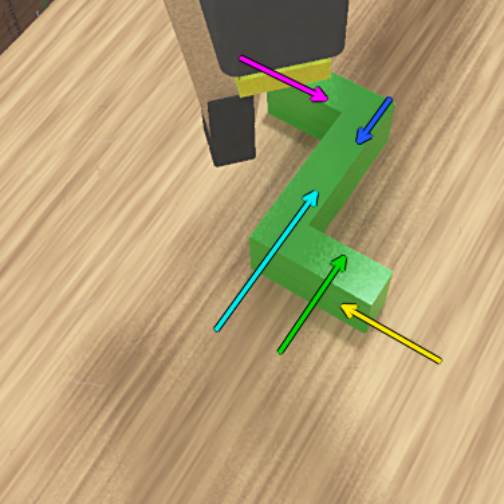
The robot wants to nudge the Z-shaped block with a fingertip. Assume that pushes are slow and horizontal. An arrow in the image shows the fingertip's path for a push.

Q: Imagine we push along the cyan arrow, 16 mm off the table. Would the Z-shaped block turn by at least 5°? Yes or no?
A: No
